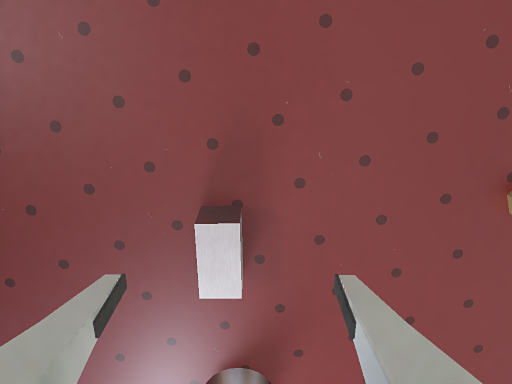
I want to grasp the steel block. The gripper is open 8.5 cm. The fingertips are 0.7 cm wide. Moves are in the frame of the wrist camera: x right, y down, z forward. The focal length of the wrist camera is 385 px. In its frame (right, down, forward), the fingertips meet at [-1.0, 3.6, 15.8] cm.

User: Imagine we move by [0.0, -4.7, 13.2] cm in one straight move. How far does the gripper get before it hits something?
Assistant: All the way

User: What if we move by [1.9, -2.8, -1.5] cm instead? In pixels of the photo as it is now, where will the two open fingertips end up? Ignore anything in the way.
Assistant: [165, 214] and [393, 215]

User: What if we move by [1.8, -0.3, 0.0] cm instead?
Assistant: [170, 272] and [378, 273]
